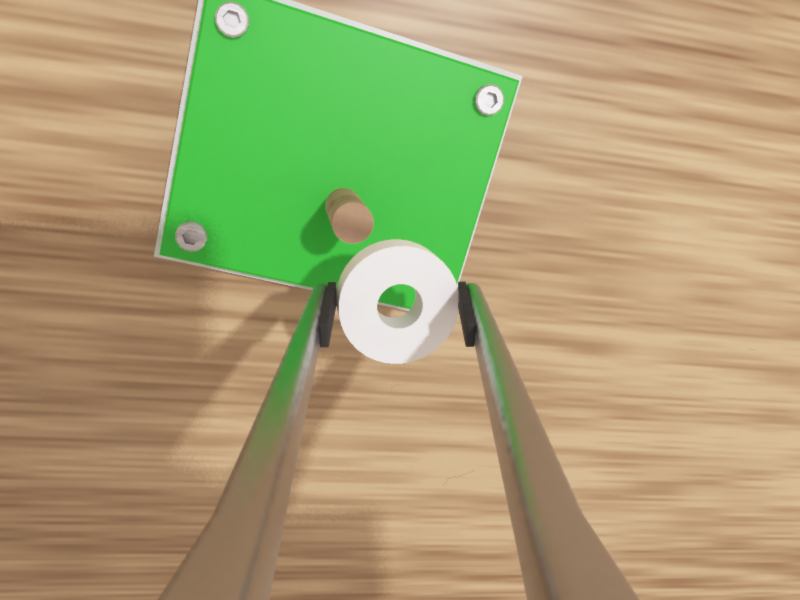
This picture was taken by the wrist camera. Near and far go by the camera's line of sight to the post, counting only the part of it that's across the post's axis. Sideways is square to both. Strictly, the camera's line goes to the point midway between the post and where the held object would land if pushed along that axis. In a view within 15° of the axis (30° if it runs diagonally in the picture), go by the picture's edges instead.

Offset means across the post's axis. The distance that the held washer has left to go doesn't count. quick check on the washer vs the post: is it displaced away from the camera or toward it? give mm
away from the camera, 13.8 mm
